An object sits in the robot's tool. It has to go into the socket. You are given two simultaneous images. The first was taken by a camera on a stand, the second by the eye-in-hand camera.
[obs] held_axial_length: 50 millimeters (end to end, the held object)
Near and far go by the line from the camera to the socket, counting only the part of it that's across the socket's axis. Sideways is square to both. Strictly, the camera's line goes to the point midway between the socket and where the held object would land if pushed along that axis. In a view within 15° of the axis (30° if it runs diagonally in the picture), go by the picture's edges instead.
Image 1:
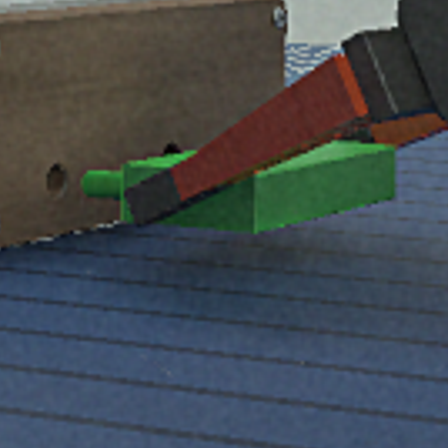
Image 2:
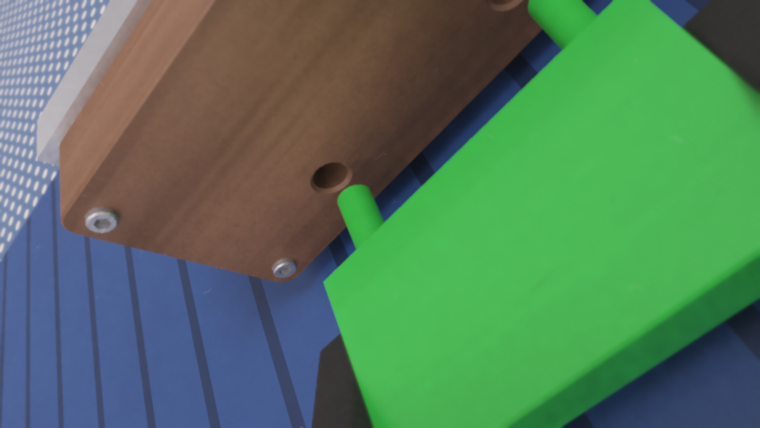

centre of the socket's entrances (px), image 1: (116, 169)
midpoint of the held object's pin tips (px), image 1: (146, 172)
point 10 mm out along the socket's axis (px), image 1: (151, 172)
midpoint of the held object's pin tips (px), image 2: (440, 105)
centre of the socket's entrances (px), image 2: (412, 91)
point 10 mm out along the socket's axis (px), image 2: (435, 128)
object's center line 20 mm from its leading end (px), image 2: (495, 191)
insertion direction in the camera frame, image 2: [-0.33, -0.72, 0.61]
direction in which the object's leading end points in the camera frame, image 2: [-0.33, -0.72, 0.61]
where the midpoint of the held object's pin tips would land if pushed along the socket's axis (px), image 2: (424, 80)
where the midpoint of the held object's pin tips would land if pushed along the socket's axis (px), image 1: (123, 170)
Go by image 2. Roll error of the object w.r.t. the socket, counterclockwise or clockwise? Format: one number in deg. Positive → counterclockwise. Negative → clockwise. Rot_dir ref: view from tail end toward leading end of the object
0
